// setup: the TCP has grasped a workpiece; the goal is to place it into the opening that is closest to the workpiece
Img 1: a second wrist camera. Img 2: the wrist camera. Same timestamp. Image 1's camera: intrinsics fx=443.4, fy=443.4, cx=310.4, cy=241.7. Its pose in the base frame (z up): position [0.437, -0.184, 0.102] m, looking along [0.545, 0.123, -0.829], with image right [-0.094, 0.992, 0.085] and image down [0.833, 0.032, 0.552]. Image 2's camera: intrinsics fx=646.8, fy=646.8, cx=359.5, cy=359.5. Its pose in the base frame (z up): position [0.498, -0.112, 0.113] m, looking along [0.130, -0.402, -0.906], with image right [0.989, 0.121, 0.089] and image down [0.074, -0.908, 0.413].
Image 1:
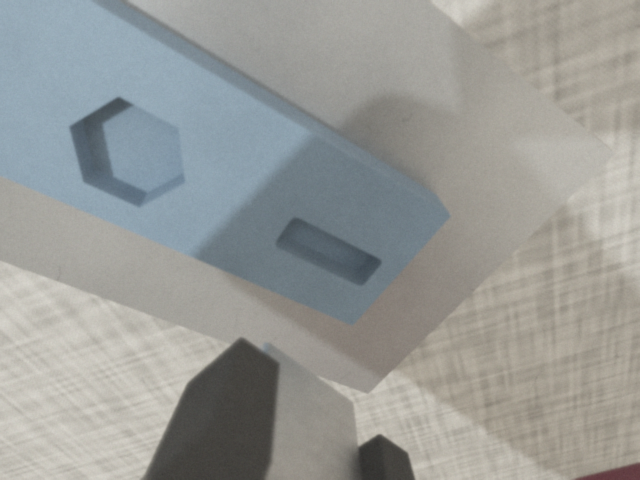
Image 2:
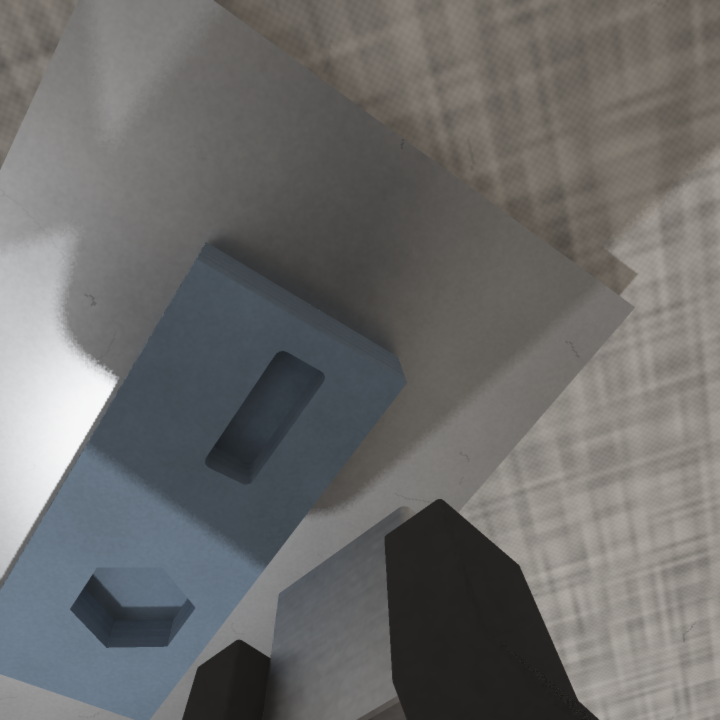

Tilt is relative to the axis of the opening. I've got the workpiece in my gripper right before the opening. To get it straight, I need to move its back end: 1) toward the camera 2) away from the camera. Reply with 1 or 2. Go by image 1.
2

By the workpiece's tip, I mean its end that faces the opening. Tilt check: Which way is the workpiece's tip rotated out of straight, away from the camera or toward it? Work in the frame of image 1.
The tip is rotated 5° away from the camera.

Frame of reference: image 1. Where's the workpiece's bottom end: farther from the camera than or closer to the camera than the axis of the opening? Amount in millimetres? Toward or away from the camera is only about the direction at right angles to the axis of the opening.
farther, 13.0 mm

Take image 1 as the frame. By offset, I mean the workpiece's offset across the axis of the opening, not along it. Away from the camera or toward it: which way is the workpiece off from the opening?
away

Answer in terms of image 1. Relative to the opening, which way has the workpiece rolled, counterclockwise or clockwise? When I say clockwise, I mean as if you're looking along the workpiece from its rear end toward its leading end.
clockwise

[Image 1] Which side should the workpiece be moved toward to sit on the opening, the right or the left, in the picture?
right

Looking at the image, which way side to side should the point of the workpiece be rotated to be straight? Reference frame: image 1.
Left

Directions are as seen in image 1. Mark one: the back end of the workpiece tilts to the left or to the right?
left
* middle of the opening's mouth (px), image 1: [329, 253]
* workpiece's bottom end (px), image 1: [298, 383]
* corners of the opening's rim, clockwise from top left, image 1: [293, 215], [384, 261], [361, 287], [272, 245]
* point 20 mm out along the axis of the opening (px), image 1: [342, 311]
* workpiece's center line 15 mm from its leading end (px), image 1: [297, 448]
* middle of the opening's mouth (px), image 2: [263, 420]
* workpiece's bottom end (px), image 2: [358, 565]
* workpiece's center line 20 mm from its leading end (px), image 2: [359, 700]
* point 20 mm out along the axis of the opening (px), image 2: [256, 491]
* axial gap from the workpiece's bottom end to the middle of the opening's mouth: 25.5 mm
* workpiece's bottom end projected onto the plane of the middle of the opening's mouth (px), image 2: [346, 464]
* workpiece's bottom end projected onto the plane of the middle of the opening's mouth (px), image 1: [292, 300]

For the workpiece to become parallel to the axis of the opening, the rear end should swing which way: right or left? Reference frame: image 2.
right

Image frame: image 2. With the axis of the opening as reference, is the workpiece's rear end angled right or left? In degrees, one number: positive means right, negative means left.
-5
